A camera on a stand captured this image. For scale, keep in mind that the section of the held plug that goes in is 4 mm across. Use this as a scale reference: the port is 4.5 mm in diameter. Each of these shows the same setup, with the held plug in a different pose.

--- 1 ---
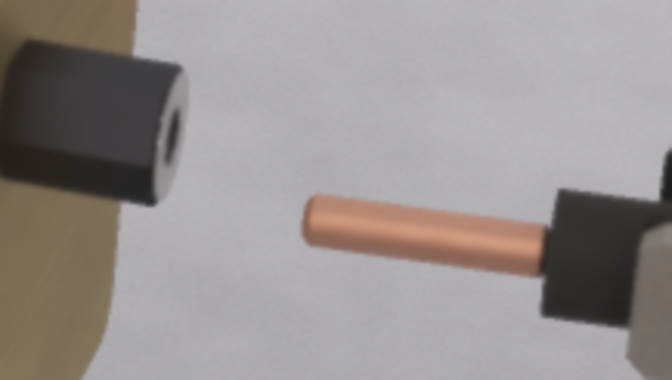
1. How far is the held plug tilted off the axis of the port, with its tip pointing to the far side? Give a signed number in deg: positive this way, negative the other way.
-1
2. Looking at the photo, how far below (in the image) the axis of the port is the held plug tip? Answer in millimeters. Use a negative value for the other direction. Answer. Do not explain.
4.2
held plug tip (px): (305, 218)
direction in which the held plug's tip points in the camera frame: [-0.96, -0.13, 0.26]

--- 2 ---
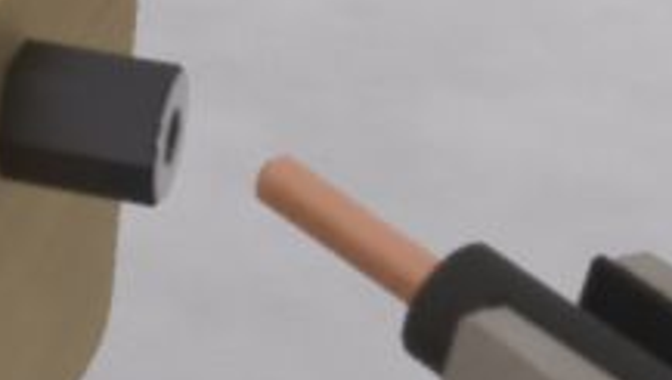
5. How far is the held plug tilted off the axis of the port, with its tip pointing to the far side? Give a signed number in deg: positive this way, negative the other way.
25
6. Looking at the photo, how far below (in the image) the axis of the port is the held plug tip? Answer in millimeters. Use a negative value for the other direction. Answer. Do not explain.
1.5
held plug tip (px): (269, 174)
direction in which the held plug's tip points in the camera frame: [-0.62, -0.49, 0.61]

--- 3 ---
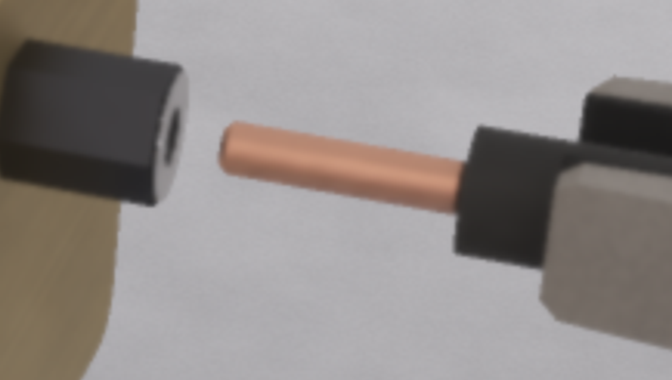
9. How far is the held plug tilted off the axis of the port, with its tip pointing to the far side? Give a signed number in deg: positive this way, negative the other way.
0
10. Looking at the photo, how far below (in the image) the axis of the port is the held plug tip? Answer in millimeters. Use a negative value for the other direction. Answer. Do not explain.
0.0
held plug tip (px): (222, 146)
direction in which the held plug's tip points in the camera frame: [-0.95, -0.18, 0.27]

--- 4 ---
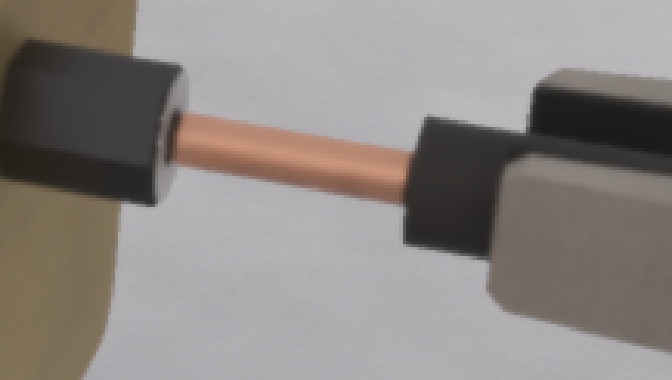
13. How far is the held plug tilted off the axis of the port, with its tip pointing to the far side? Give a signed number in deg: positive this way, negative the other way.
0
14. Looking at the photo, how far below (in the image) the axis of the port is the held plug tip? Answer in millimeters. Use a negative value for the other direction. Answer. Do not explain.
0.0
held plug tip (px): (173, 137)
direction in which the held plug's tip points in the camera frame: [-0.94, -0.18, 0.28]

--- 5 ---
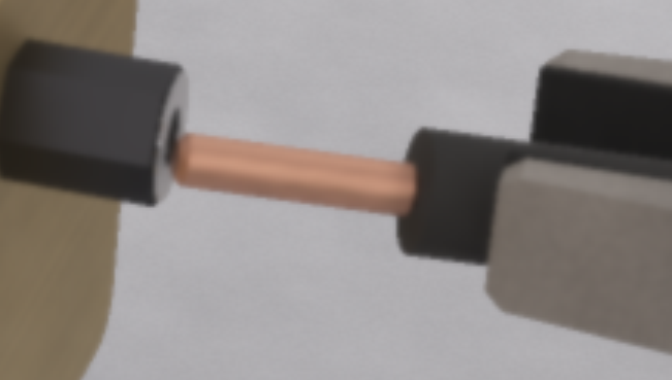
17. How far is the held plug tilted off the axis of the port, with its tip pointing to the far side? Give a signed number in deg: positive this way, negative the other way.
-22
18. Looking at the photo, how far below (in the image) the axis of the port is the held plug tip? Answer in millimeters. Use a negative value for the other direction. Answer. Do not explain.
1.5
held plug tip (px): (175, 158)
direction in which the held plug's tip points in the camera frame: [-0.99, -0.13, -0.10]

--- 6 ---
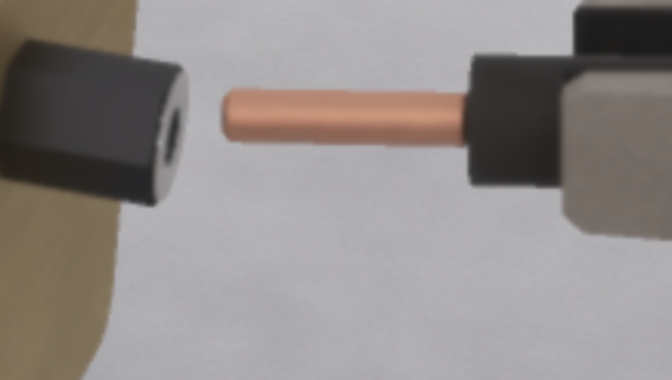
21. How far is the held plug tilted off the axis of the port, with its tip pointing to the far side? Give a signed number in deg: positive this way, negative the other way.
-1
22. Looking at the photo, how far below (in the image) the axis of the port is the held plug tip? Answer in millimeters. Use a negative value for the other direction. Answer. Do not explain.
-2.2
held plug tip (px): (223, 115)
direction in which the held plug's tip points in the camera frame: [-0.96, -0.02, 0.27]

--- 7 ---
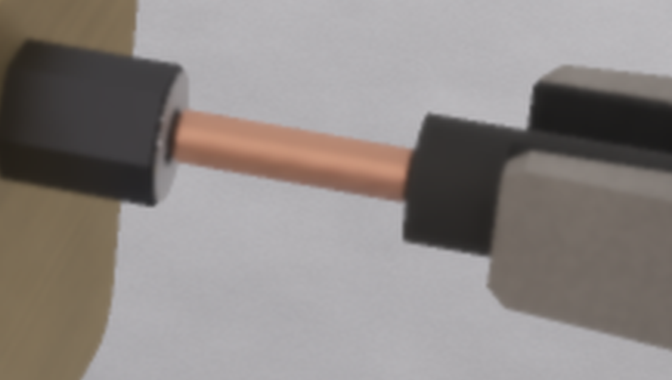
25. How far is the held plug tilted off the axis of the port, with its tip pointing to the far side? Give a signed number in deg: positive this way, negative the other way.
0
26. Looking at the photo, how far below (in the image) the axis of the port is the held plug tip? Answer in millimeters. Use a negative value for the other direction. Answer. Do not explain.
-0.2
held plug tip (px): (174, 134)
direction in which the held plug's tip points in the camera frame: [-0.95, -0.18, 0.27]
